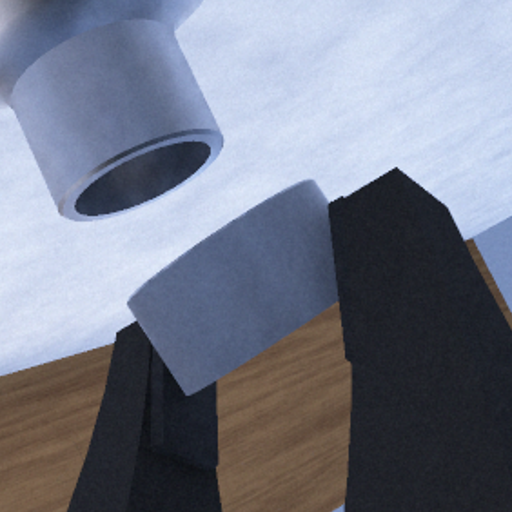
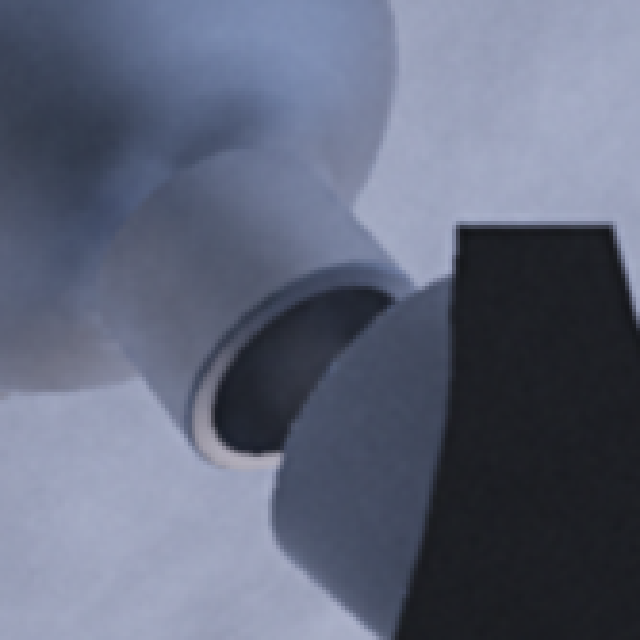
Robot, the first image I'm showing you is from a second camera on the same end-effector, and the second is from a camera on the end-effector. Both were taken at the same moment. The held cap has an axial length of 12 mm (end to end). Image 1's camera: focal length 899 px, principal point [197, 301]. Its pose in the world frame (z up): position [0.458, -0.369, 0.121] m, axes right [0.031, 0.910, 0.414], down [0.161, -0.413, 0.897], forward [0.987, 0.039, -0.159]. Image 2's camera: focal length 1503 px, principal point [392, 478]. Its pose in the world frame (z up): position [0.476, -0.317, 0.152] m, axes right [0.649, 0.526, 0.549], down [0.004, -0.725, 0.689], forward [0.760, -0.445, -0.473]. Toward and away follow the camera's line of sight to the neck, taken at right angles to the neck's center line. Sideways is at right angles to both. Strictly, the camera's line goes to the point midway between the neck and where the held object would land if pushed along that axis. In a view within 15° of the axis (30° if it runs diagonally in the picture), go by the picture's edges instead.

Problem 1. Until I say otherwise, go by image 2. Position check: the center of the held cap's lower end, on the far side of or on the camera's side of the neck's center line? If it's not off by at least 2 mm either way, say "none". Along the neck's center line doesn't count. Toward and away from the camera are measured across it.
camera's side

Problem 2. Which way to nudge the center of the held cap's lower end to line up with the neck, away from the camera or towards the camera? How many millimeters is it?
4.2 mm away
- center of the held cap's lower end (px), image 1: [219, 241]
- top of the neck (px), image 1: [143, 180]
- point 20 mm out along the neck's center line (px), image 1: [215, 335]
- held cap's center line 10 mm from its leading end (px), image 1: [268, 315]
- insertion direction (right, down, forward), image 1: [-0.41, -0.90, 0.16]
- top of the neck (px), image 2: [310, 373]
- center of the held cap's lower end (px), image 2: [403, 422]
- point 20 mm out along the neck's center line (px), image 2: [460, 561]
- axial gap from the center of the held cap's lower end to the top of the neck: 10.8 mm
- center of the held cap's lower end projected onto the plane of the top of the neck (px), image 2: [321, 323]
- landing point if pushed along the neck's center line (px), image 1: [179, 157]

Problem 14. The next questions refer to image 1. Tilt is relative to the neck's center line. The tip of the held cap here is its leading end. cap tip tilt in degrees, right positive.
-8

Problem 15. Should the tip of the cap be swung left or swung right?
It should be swung right.
